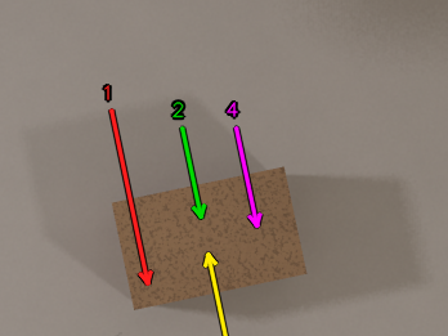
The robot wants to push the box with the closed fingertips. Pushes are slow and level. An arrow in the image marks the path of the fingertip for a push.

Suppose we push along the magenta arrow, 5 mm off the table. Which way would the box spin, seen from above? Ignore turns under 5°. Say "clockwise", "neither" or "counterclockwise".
clockwise

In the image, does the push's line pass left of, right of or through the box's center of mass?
Right of it

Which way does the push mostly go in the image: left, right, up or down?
down

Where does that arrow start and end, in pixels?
From (236, 128) to (257, 225)
